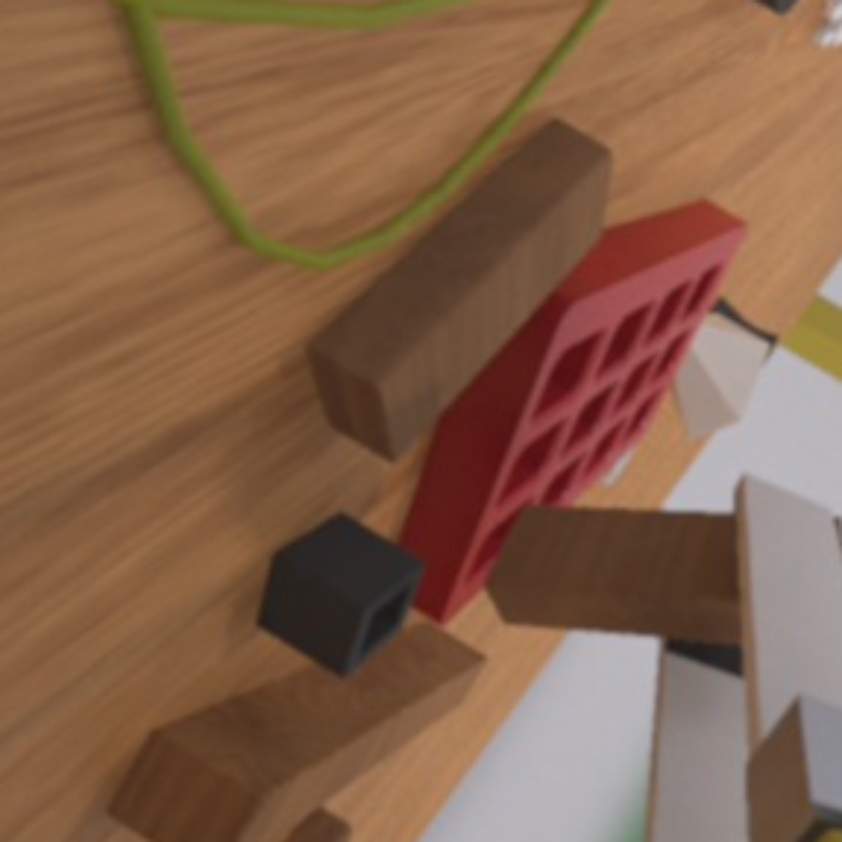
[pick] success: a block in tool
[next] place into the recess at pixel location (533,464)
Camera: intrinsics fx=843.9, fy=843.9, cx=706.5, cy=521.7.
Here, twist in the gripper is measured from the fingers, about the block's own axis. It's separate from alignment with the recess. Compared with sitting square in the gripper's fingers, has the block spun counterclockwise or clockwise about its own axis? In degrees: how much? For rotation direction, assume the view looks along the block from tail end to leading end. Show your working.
Across its leading end, its midline runs from [493, 606] to [537, 524]
Square in the fingers, that would run from [488, 590] to [541, 539]
So it's rolled about 20° counterclockwise
Final answer: counterclockwise, 20°
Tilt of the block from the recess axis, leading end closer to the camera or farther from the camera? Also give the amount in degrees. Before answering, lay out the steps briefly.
If it were straight, the block would be seen about 79° from end-on
It's seen about 60° from end-on
Its tail end leans 79 - 60 = 19° closer to the camera, so its leading end points farther from the camera
Final answer: farther, 19°
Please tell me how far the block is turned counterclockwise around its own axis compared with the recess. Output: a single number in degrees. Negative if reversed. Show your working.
Across its leading end, its midline runs from [493, 606] to [537, 524]
Matched to the recess, that would run from [488, 590] to [541, 539]
So it's rolled about 20° counterclockwise
Final answer: 20
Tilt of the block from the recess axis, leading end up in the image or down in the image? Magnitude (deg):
down, 25°
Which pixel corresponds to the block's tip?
[516, 563]
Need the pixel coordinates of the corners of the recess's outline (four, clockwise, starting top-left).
[518, 453], [571, 415], [546, 473], [493, 516]
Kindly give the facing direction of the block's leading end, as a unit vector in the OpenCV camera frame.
[-0.95, -0.04, 0.29]
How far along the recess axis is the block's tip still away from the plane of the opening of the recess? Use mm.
16.9 mm
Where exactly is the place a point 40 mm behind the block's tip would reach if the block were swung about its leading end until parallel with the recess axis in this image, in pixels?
[673, 658]
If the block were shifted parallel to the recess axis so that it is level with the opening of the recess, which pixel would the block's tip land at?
[451, 523]
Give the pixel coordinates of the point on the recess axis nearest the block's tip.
[588, 497]
